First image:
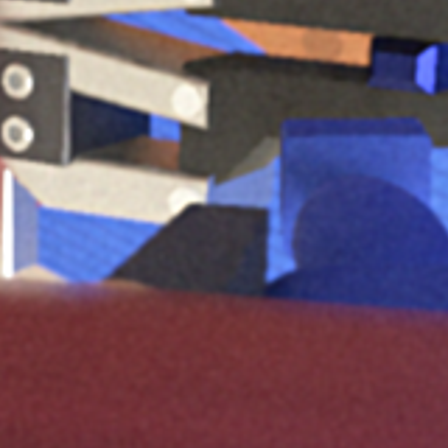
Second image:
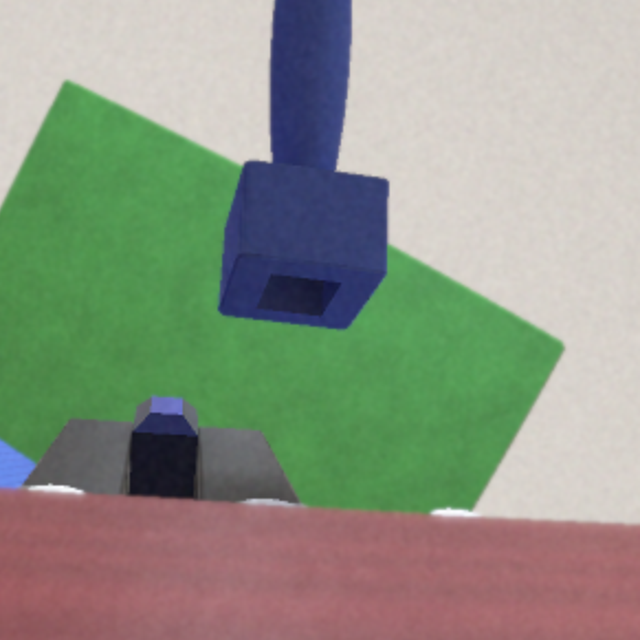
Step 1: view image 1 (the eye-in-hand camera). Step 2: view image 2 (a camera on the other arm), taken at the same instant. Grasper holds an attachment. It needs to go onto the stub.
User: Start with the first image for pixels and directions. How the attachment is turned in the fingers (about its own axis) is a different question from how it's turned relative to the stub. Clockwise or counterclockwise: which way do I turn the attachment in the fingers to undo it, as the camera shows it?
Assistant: clockwise
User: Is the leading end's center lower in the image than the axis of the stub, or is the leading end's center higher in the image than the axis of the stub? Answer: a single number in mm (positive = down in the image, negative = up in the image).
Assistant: 11.5
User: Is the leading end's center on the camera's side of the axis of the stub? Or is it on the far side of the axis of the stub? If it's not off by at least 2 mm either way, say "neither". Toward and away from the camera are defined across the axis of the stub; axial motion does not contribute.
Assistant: Far side
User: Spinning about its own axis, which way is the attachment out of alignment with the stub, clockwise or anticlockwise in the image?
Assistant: It's out anticlockwise.
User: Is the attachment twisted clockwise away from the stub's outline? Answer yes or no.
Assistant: No
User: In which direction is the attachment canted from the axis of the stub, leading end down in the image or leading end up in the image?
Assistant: Up
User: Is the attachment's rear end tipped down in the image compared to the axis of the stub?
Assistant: Yes
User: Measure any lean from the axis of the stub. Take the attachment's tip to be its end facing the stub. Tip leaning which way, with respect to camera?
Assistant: Away from the camera.
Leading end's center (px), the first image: (350, 174)
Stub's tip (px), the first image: (395, 66)
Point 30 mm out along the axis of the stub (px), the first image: (289, 93)
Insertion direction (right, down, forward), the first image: [0.38, -0.16, 0.91]
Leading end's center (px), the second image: (297, 296)
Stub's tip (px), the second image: (167, 405)
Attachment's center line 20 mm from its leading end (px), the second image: (306, 124)
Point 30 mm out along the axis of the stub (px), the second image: (186, 111)
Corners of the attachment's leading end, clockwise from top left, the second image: (237, 254), (389, 273), (347, 331), (216, 316)
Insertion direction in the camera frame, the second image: [-0.06, 0.96, 0.28]
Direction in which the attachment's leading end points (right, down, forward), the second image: [-0.09, 0.97, -0.24]
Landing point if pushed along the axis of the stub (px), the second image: (286, 412)
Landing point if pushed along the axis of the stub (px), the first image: (390, 159)
